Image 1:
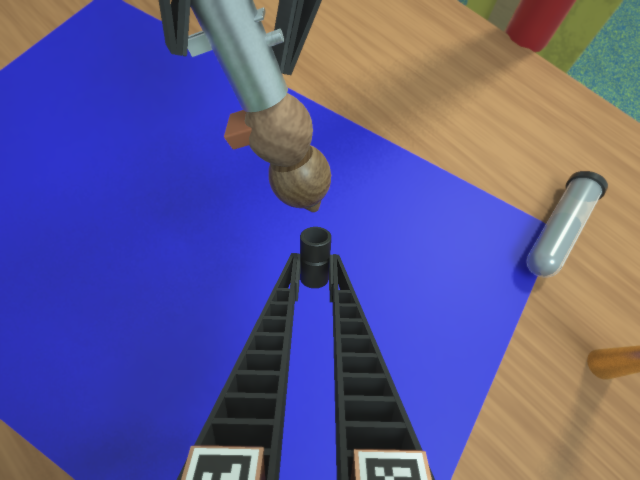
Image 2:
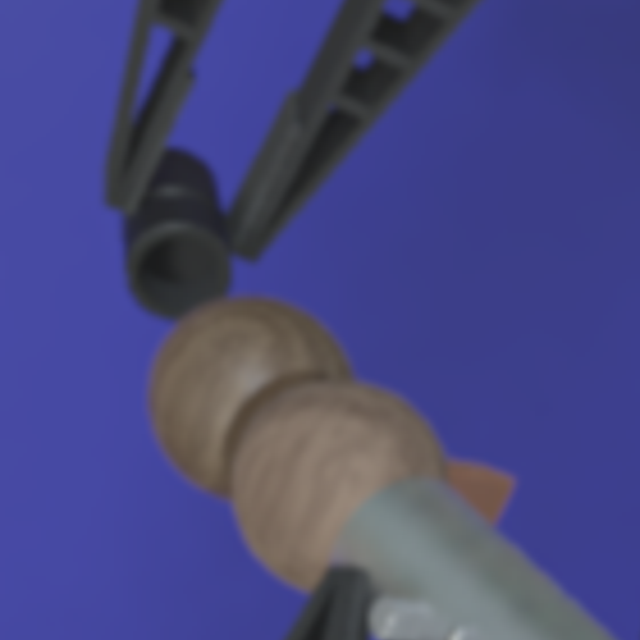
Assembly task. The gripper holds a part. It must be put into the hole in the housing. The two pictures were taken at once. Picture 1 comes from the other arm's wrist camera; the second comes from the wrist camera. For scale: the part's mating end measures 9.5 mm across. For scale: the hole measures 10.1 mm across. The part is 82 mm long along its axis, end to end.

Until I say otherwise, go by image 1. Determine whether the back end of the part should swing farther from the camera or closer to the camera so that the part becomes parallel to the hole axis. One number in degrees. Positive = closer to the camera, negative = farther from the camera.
-9
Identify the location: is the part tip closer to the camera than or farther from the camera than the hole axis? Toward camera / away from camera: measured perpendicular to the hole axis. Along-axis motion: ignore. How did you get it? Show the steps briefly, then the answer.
Image 1: leading end at [314, 208], hole at [315, 235]
Image 2: leading end at [187, 334], hole at [179, 275]
Let g be the gap along the axis, d the offset away from image 1's camera, and s the offset to the right in image 1
s ≈ -0.8 mm
In image 1 it looks 10.5 mm out along the axis: 0.79 g + 0.62 d = 10.5
In image 2 it looks 0.0 mm across the axis (right is positive): -0.49 d - 0.87 s = 0.0
Solving: g = 12.2 mm, d = 1.4 mm
=> Farther
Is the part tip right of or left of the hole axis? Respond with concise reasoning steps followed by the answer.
Leading end at [314, 208], hole at [315, 235]
Gap along the axis ≈ 12.2 mm
Pushed straight in, it lands at [314, 233]
Its miss has a component of 1.9 px left
Scale that way ≈ 2.41 px/mm
Offset = 1.9 / 2.41 = 0.8 mm
=> Left
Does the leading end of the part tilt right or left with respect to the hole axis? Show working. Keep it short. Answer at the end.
Leading end at [314, 208]
50 mm back along its center line: [262, 93]
If it were straight, that would be at [318, 76]
The difference has a component of 54.4 px left
At about 3.24 px/mm, that's 54.4 / 3.24 = 16.8 mm
Its back end leans asin(16.8 / 50) = 20° that way, so its leading end points right
=> Right
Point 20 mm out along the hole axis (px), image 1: [317, 194]
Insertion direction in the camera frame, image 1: [-0.04, 0.76, 0.64]
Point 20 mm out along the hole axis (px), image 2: [189, 353]
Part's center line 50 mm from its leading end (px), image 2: [406, 553]
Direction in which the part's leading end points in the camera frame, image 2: [-0.55, -0.51, 0.66]
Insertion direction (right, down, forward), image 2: [-0.21, -0.57, 0.80]
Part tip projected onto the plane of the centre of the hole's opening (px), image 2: [181, 287]
